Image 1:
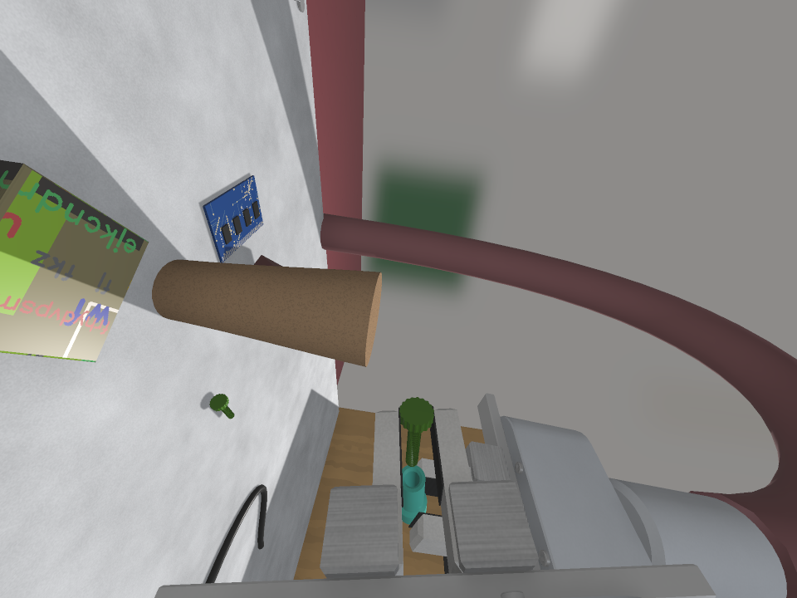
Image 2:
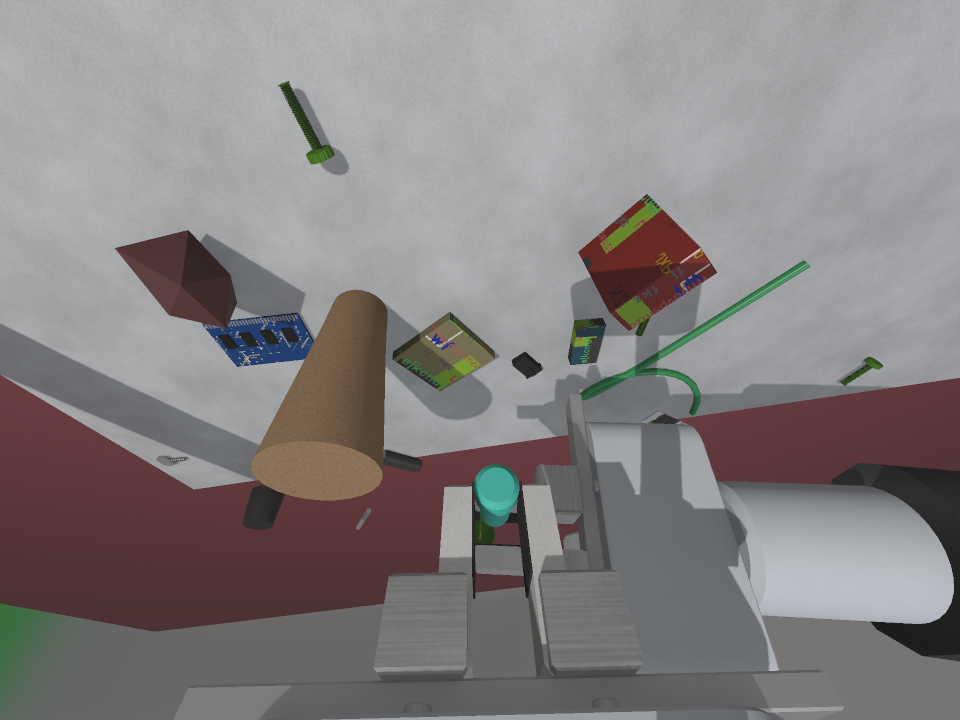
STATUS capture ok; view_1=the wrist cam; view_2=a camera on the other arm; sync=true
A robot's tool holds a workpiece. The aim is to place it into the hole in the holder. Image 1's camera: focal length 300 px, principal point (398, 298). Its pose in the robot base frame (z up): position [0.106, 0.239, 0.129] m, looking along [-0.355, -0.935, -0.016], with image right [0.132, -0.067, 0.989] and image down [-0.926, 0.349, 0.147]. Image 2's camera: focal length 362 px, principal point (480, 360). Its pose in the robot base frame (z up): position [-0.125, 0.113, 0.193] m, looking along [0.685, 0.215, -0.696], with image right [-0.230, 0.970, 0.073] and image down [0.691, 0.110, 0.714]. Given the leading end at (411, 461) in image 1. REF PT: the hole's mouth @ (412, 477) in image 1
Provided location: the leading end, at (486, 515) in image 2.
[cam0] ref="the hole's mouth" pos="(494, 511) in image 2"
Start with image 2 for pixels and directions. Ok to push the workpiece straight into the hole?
Not yet. Swing the workpiece's rear end 5° right and 3° toward the top of the picture, pivoting on its leading end. Shift the workpiece 2.9 mm right. Then guide it straight in.
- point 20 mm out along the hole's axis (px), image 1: (413, 451)
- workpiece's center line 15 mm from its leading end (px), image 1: (414, 436)
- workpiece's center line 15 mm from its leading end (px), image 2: (483, 527)
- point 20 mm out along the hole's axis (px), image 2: (493, 524)
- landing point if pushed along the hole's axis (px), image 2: (486, 510)
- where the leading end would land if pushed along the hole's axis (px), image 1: (411, 470)
